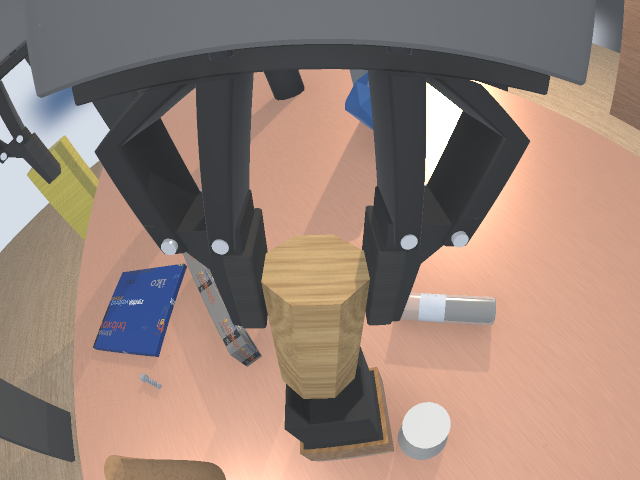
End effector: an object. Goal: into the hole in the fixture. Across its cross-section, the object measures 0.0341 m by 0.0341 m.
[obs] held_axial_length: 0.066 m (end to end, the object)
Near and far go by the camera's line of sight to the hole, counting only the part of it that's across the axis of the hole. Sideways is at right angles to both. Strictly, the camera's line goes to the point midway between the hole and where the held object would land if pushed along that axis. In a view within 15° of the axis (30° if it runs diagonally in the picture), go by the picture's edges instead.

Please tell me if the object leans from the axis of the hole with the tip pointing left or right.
Left

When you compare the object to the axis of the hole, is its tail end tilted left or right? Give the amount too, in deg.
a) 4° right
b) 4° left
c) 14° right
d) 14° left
c

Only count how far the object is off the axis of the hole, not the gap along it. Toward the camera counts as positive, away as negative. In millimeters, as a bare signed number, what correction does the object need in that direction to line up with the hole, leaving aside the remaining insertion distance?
7.6

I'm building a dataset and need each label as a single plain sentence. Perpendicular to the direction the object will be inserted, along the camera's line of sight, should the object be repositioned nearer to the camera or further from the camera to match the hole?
It should be repositioned nearer to the camera.

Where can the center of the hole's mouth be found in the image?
[324, 387]

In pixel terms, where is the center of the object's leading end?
[318, 366]

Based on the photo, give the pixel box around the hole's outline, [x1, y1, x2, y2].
[289, 355, 361, 421]

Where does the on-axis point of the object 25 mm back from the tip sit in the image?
[317, 338]

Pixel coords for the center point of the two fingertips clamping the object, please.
[316, 301]

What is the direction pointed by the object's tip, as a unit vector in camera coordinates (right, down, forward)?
[0.01, 0.80, 0.60]

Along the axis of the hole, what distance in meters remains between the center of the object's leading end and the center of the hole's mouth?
0.0069 m

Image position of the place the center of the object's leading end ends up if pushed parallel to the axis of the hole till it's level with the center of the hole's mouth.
[322, 373]

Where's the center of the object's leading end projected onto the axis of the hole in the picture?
[320, 381]
